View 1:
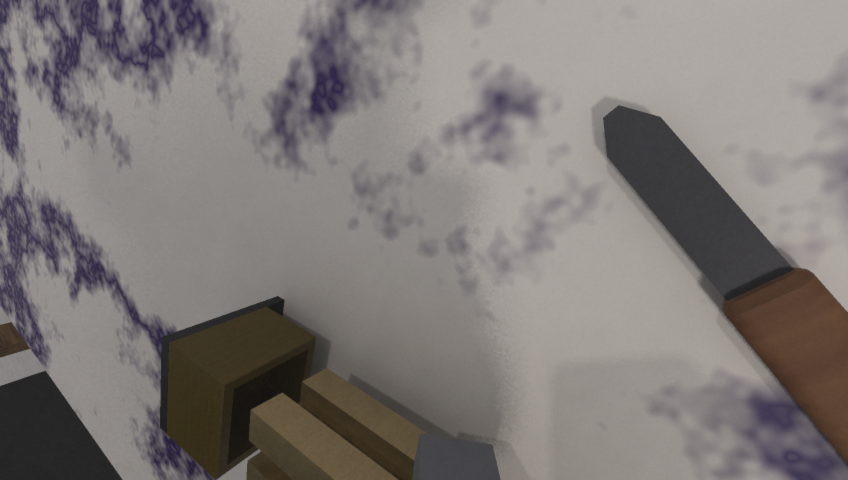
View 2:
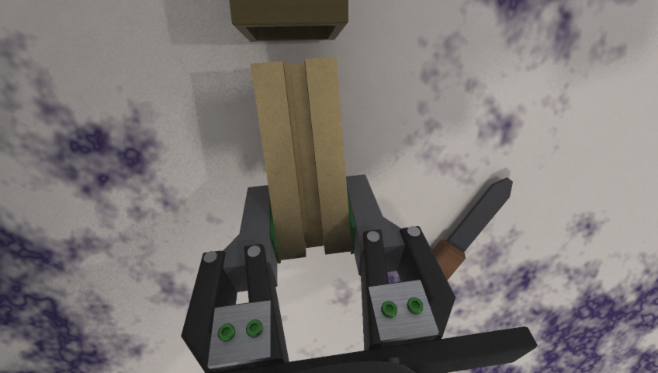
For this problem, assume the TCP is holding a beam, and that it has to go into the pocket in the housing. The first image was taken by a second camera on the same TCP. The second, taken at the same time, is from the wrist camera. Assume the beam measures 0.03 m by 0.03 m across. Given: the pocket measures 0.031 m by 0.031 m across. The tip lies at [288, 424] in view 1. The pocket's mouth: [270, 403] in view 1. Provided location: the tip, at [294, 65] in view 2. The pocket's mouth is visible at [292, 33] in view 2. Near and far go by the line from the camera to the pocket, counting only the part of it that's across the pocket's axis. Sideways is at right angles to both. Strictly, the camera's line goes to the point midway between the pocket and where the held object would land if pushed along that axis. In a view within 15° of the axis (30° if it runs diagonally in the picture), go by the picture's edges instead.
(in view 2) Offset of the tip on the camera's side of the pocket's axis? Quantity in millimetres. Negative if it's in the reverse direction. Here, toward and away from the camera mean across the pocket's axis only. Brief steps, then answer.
View 2: tip at [294, 65], pocket at [292, 33]
View 1: tip at [288, 424], pocket at [270, 403]
Let g be the gap along the axis, d the offset away from view 2's camera, and s the offset to the right in view 2
s ≈ 0.1 mm
In view 2 it looks 11.3 mm out along the axis: 0.99 g + 0.15 d = 11.3
In view 1 it looks 1.7 mm across the axis (down is positive): -0.79 d - 0.62 s = 1.7
Solving: g = 11.8 mm, d = -2.2 mm
So: +2.2
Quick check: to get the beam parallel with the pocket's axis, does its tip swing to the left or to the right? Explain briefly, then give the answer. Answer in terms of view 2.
Tip at [294, 65]
50 mm back along its center line: [308, 187]
If it were straight, that would be at [302, 186]
The difference has a component of 5.8 px to the right
At about 2.27 px/mm, that's 5.8 / 2.27 = 2.6 mm
Its rear end leans asin(2.6 / 50) = 3° that way, so its tip points to the left
So: right
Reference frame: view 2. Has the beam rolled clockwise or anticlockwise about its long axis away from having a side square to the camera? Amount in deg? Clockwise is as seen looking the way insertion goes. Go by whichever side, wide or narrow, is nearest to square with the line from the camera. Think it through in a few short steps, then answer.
Across its tip, its midline runs from [256, 69] to [332, 62]
Square to the camera, that would run from [256, 69] to [332, 62]
So it's rolled about 0°
So: 0 deg
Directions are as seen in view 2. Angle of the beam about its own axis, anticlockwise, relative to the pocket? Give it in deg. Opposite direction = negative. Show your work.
Across its tip, its midline runs from [256, 69] to [332, 62]
Matched to the pocket, that would run from [256, 69] to [332, 62]
So it's rolled about 0°
So: 0
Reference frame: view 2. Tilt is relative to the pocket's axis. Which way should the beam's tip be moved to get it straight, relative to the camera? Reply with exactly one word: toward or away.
toward
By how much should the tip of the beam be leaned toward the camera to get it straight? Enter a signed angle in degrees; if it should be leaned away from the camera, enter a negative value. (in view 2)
4°
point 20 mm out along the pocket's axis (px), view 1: [311, 434]
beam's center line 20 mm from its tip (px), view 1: [330, 457]
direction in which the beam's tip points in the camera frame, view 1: [-0.82, -0.30, 0.49]
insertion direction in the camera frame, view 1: [-0.84, -0.33, 0.42]
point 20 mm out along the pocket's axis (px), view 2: [295, 87]
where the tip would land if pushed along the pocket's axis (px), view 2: [292, 32]
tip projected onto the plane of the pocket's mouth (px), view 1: [265, 406]
